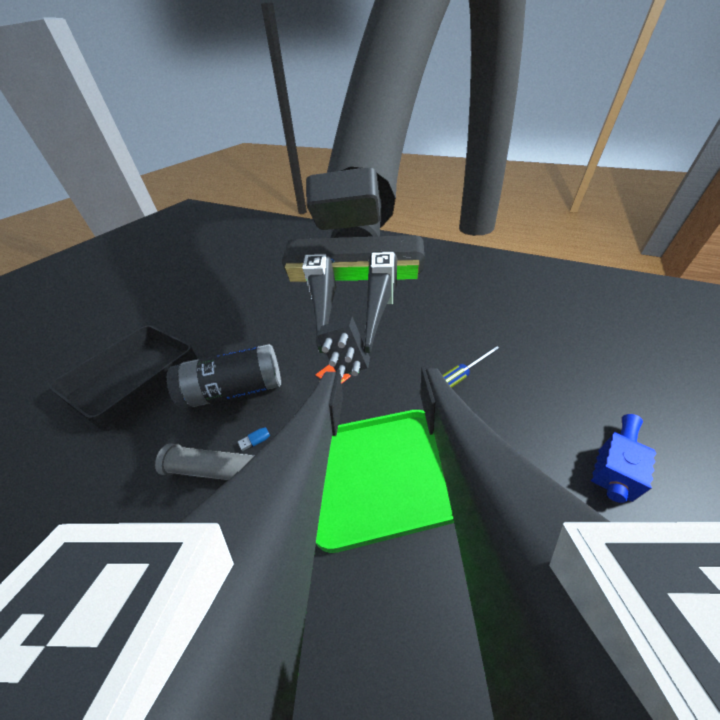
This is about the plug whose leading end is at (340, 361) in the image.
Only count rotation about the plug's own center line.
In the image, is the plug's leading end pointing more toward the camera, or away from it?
toward
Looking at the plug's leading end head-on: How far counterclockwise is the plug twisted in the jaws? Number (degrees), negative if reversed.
18
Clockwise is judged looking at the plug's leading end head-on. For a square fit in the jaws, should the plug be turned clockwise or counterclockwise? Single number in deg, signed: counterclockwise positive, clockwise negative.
-18
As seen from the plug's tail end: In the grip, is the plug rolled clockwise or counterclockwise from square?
clockwise
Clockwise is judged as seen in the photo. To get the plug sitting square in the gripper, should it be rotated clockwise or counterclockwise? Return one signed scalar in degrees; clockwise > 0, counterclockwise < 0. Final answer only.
18
